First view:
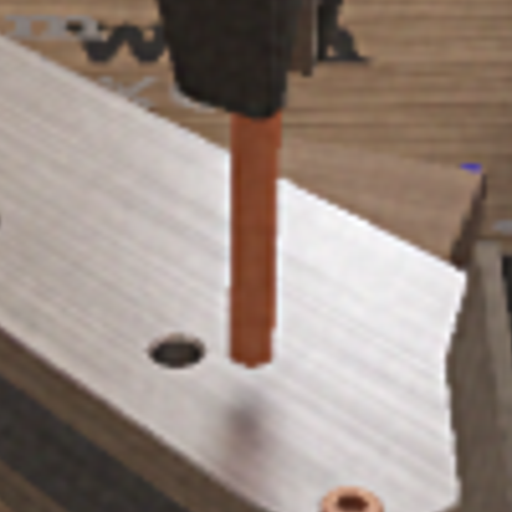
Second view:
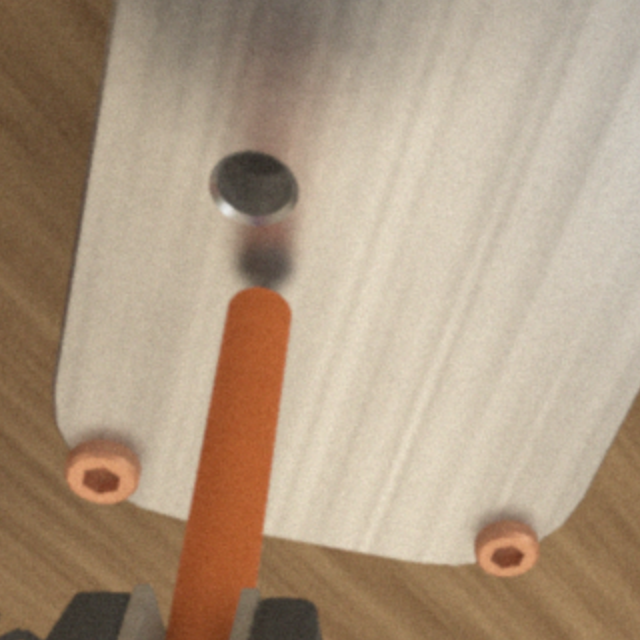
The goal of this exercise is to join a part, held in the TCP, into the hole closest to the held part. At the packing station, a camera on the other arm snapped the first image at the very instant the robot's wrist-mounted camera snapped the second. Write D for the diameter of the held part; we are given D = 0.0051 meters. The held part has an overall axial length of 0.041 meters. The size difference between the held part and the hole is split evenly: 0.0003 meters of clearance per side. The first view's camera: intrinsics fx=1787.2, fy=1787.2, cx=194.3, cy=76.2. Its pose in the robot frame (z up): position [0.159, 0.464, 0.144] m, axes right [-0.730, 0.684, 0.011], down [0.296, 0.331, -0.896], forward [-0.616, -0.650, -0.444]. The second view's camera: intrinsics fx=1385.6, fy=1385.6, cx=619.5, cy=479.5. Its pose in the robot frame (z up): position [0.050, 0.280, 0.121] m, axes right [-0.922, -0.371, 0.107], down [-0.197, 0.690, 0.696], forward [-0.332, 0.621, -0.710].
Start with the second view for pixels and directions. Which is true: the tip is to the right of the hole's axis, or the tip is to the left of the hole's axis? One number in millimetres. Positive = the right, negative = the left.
1.7

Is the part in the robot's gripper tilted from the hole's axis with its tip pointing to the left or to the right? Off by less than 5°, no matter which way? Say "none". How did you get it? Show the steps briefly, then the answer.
Tip at (259, 312)
30 mm back along its center line: (214, 593)
If it were straight, that would be at (224, 592)
The difference has a component of 9.3 px to the left
At about 15.83 px/mm, that's 9.3 / 15.83 = 0.6 mm
Its rear end leans asin(0.6 / 30) = 1° that way, so its tip points to the right
Final answer: none

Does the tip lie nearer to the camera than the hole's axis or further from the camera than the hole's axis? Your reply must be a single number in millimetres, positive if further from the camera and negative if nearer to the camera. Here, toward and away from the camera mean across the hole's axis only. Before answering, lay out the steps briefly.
The second view: tip at (259, 312), hole at (254, 188)
The first view: tip at (251, 354), hole at (176, 350)
Let g be the gap along the axis, d the offset away from the second view's camera, and s the offset to the right in the second view
s ≈ 1.7 mm
In the second view it looks 9.6 mm out along the axis: 0.55 g + 0.84 d - 0.01 s = 9.6
In the first view it looks -0.3 mm out along the axis: 0.82 g - 0.38 d + 0.43 s = -0.3
Solving: g = 3.1 mm, d = 9.4 mm
Final answer: 9.4

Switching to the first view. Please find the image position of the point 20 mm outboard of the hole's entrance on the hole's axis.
(177, 198)

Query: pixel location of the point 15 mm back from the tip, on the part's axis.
(253, 238)

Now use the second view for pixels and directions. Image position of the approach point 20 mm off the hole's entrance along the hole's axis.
(230, 351)

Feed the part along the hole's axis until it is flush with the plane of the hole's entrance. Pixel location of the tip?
(262, 289)

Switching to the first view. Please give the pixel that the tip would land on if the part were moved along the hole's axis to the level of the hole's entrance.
(250, 377)

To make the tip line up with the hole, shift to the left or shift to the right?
left

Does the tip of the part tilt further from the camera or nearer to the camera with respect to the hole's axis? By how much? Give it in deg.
further, 1°

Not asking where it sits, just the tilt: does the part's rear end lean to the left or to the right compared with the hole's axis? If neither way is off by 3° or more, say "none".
none

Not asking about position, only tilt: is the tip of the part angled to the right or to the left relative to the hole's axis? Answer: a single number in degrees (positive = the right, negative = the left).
0
